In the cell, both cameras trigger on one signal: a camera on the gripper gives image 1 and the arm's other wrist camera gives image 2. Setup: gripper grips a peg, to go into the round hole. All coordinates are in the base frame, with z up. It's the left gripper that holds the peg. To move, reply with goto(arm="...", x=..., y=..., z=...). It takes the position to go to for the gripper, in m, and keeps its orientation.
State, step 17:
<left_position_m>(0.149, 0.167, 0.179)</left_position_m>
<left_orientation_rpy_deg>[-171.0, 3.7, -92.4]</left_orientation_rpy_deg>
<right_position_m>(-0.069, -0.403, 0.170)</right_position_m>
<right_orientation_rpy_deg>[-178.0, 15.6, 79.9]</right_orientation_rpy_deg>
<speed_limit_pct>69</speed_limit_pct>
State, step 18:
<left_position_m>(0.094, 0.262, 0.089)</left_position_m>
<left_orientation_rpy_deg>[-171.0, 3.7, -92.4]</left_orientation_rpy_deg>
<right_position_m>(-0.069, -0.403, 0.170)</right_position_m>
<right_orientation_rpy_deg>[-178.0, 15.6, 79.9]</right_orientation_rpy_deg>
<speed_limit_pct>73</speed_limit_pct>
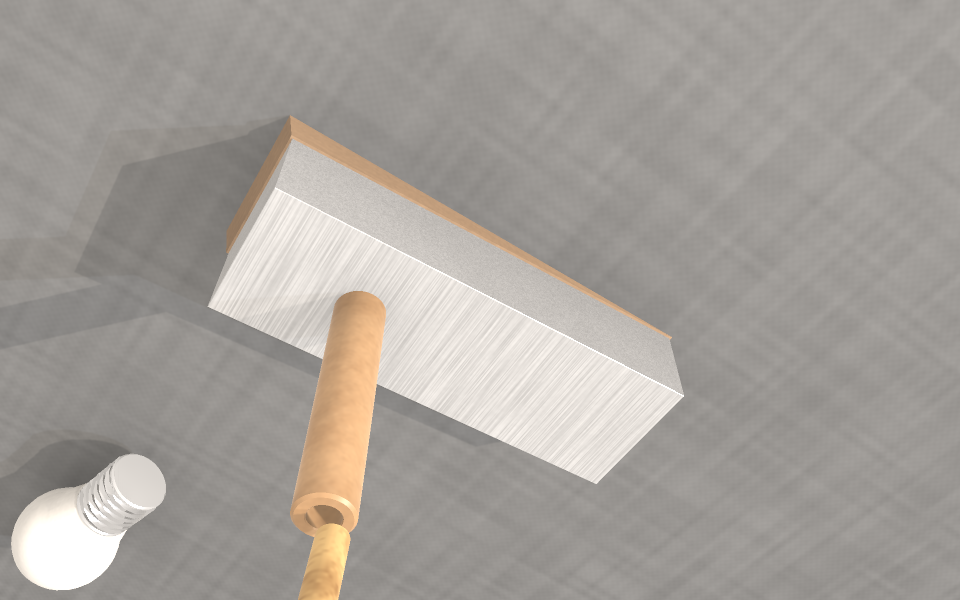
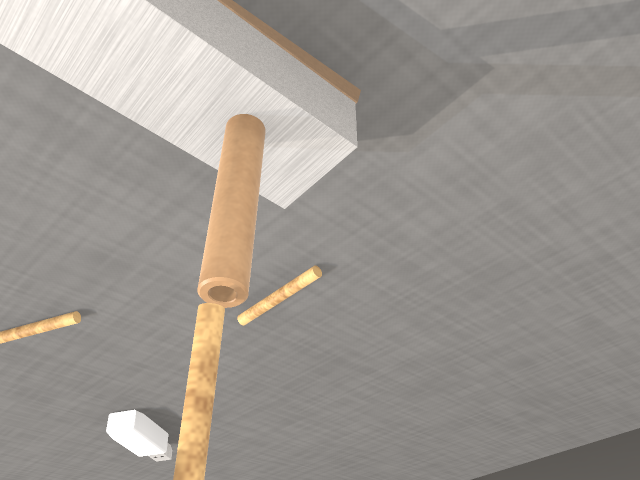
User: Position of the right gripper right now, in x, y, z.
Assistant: (-0.069, -0.403, 0.170)
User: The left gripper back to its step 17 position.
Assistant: goto(arm="left", x=0.149, y=0.167, z=0.179)
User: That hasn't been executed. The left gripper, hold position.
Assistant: goto(arm="left", x=0.094, y=0.262, z=0.089)
